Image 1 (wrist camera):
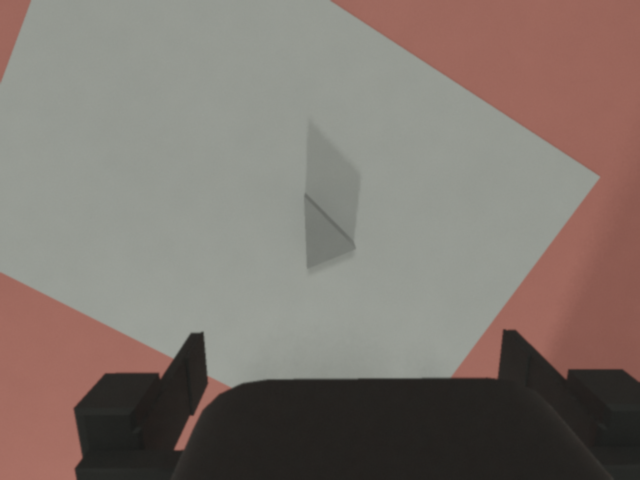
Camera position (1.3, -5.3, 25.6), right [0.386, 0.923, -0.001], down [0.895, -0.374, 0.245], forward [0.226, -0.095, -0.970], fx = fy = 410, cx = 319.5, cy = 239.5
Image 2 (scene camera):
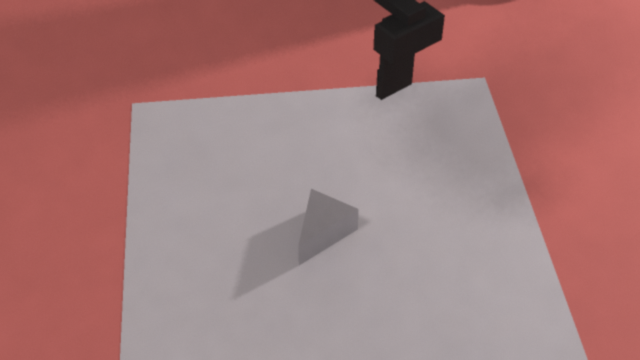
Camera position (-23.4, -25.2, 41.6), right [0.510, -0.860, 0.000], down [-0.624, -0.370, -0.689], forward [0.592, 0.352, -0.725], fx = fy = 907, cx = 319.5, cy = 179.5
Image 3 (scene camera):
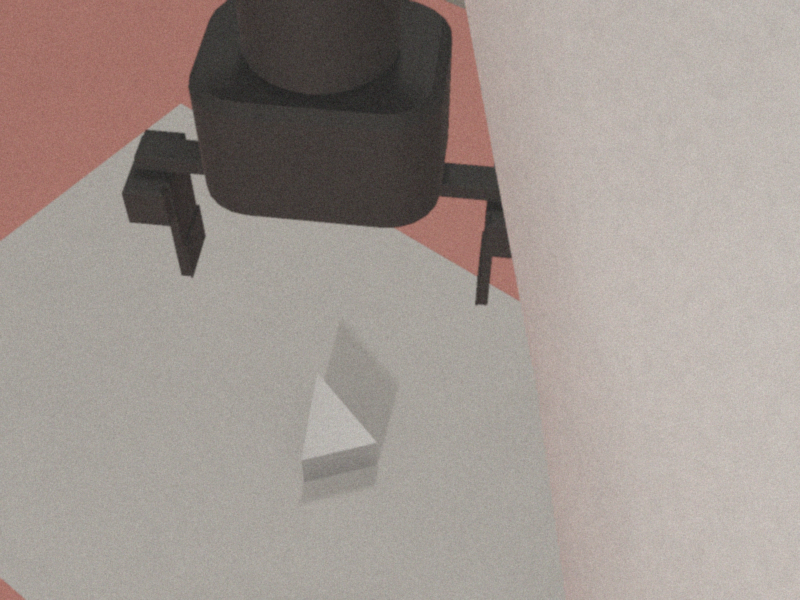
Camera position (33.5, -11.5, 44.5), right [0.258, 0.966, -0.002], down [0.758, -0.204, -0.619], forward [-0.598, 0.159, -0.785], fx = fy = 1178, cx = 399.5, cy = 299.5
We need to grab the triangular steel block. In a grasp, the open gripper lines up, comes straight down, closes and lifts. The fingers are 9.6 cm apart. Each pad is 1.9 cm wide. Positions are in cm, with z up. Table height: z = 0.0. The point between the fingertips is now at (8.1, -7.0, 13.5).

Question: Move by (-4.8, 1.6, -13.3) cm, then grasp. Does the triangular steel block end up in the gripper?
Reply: No.

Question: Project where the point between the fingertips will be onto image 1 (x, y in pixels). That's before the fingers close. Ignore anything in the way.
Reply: (330, 169)

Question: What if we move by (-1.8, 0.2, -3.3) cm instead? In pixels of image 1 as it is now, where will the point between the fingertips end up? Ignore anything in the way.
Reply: (334, 274)

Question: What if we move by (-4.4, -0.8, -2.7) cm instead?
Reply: (282, 226)
